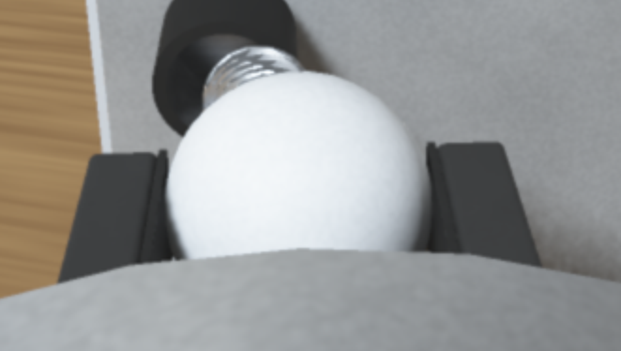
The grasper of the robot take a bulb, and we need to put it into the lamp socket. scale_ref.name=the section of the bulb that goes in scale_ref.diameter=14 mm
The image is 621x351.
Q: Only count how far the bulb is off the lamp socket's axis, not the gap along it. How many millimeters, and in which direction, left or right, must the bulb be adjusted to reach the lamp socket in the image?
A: 4 mm, left
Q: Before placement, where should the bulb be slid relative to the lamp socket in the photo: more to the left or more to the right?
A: It should be slid more to the left.
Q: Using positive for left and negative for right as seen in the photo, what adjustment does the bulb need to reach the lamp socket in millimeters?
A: +4 mm
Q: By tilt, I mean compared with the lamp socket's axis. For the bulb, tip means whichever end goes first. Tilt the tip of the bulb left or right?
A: Right
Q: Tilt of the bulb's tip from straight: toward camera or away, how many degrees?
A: Away, 8°
